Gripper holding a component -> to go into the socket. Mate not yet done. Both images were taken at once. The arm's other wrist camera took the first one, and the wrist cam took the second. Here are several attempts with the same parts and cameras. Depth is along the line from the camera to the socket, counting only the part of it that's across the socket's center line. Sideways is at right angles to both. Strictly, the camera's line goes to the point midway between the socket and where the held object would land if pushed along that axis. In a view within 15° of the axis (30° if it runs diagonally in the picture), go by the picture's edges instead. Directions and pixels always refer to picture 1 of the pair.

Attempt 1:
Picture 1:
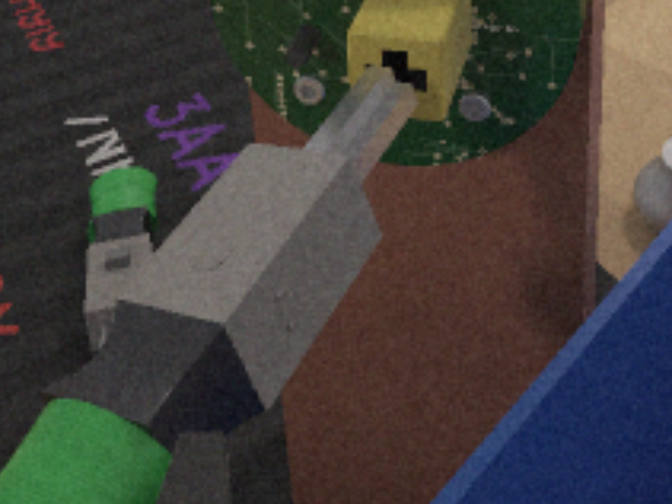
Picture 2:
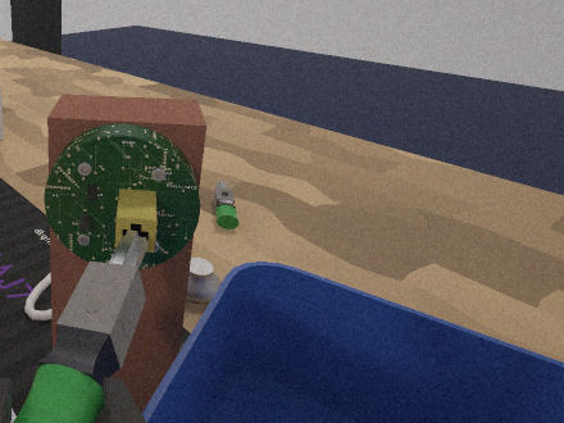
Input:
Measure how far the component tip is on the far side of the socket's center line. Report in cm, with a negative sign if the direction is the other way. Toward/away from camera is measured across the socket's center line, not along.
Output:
0.0

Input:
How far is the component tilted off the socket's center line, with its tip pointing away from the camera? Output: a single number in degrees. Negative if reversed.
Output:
-13

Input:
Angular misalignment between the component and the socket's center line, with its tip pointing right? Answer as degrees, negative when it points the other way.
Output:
11

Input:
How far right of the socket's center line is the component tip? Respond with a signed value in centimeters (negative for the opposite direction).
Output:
0.0

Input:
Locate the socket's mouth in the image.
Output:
(395, 77)

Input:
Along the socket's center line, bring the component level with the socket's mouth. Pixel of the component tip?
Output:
(395, 77)

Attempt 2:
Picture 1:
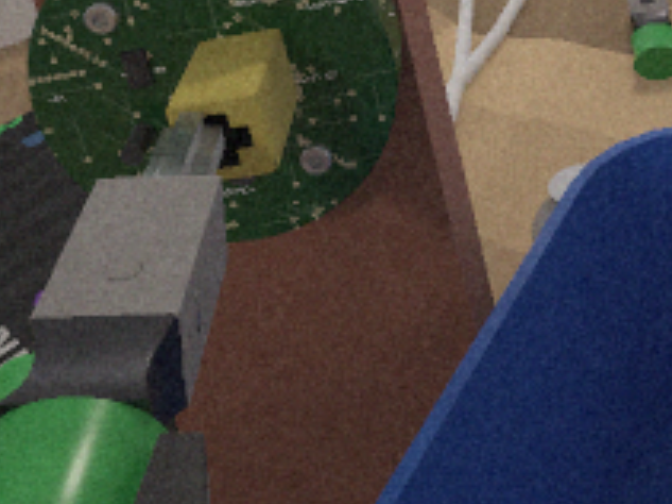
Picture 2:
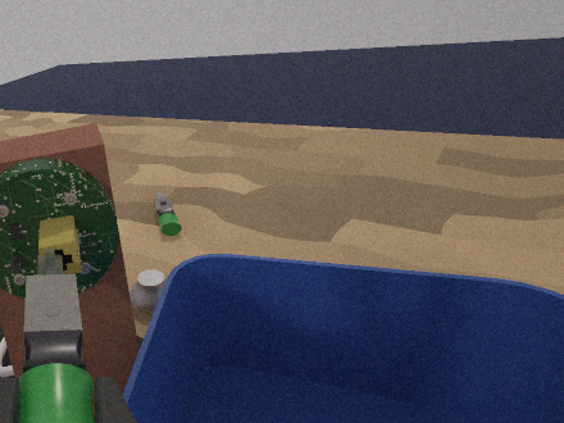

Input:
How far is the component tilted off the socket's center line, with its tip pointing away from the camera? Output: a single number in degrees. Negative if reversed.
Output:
0

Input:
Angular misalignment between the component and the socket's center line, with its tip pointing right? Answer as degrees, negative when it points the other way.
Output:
-2

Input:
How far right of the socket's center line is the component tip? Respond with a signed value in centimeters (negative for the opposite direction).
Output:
-0.3

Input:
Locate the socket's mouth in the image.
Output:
(221, 141)

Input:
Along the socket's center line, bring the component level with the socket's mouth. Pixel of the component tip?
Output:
(195, 133)
